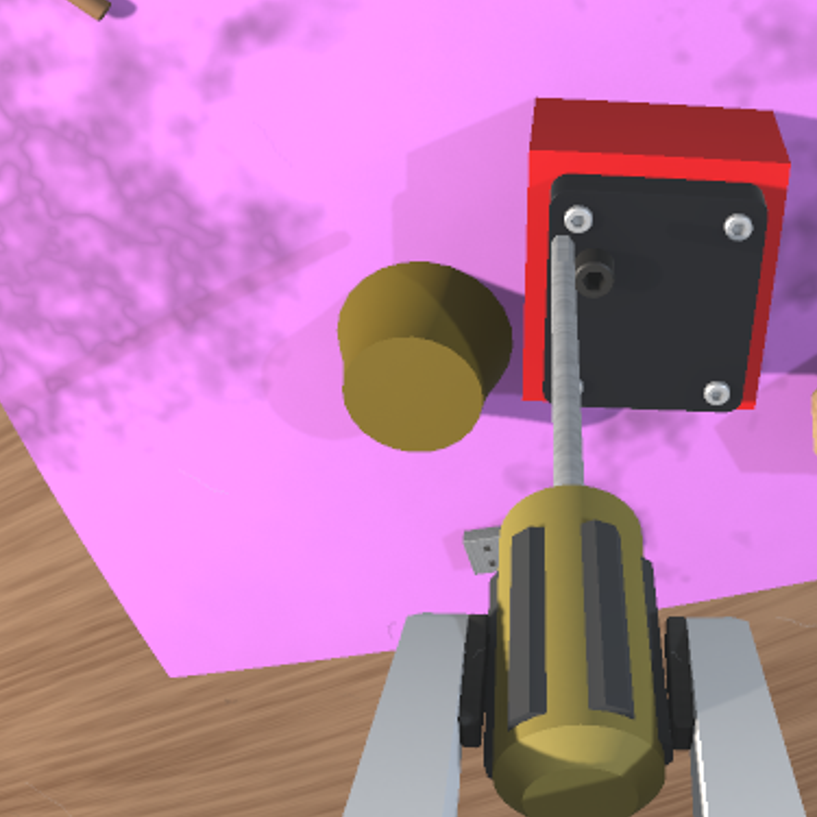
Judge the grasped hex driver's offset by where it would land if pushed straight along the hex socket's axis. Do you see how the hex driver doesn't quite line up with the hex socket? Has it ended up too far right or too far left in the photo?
It's ended up too far left.
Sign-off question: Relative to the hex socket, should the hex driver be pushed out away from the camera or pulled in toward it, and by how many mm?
Out away from the camera, 11.4 mm
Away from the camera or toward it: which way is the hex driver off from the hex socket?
toward
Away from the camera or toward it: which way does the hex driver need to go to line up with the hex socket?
away
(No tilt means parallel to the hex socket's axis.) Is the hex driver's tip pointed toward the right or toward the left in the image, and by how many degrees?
Toward the left, 2°
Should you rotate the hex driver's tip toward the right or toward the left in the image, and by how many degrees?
Toward the right, 2°
